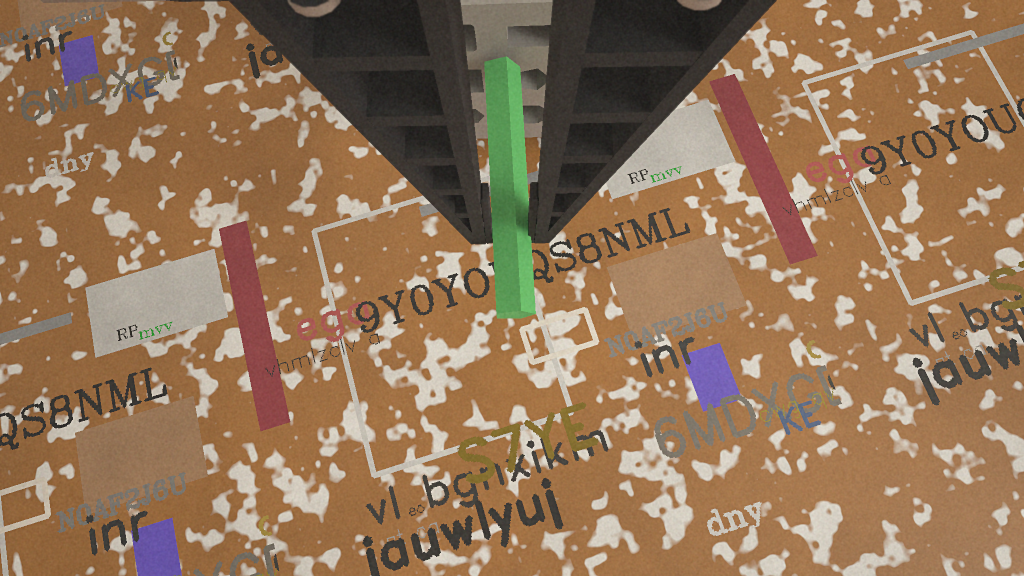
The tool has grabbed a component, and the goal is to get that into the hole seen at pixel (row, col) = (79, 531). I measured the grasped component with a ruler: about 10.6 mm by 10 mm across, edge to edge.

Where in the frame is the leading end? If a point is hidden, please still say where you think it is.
[500, 67]
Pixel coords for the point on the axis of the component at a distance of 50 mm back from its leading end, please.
[509, 235]
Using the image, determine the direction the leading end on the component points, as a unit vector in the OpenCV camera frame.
[-0.05, -0.97, 0.24]
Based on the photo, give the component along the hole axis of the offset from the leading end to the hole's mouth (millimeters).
2.2 mm
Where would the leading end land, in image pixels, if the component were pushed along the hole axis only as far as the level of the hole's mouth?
[500, 60]
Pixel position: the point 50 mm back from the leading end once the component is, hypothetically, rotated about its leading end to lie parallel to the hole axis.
[502, 235]
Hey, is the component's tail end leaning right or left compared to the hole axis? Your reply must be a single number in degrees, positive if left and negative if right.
-2
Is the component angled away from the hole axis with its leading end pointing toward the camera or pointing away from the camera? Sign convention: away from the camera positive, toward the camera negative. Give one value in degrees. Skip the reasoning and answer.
0
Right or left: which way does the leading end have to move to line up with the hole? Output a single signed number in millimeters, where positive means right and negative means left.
8.8
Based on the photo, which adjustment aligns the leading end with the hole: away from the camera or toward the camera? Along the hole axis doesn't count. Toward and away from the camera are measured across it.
away
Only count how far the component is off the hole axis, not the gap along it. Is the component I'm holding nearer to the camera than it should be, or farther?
It's nearer than it should be.
